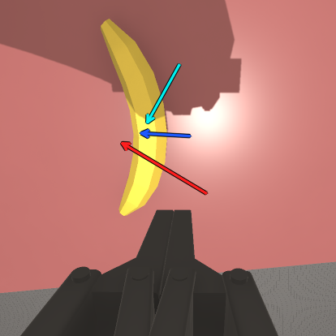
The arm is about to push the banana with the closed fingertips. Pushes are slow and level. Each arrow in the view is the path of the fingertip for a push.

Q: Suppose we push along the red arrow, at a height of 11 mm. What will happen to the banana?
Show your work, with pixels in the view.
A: The push goes from (206, 193) to (122, 143).
In the view, it goes mostly left.
The center of mass is at (141, 133).
The push's line passes below the center of mass.
Pushing left, below the center of mass, turns it clockwise.
Answer: It slides, and turns clockwise by about 25° (seen from above).
